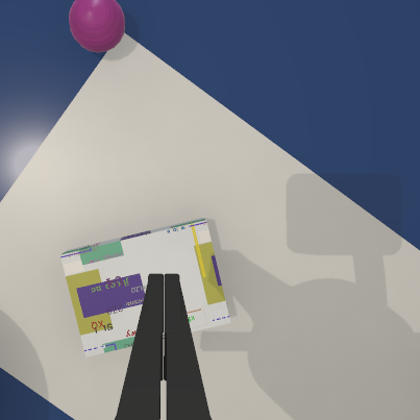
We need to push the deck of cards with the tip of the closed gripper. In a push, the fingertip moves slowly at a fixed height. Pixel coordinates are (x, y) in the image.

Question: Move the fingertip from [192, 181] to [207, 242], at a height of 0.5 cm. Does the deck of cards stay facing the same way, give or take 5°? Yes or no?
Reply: No
